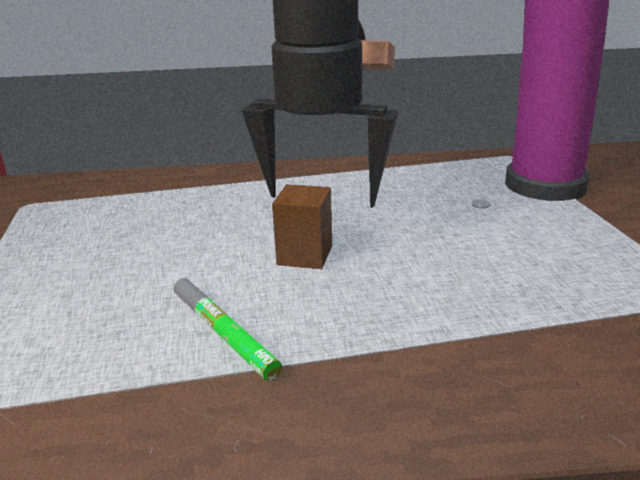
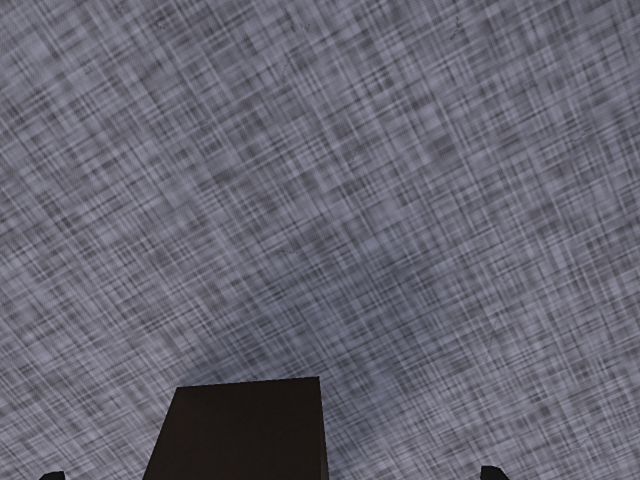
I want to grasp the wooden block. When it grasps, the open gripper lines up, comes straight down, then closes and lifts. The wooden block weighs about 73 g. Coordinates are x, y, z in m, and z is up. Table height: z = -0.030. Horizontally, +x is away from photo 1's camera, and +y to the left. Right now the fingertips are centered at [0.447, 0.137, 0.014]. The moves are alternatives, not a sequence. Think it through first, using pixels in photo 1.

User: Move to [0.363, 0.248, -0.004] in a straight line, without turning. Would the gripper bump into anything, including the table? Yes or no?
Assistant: Path of the gripper's tip: [321, 202] to [190, 267]
Height above the table: 0.044 m to 0.026 m
After 0.058 m, a finger hits the wooden block at [320, 218].
Answer: Yes

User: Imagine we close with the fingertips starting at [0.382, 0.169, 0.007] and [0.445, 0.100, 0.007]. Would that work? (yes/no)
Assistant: Open fingertips: [284, 242] and [361, 208]
Their height above the table: 0.037 m
Way in: clear.
The fingers overlap it by 0.025 m from their tips.
They meet a corner or a slope.
That's too steep for friction to hold.
Answer: no
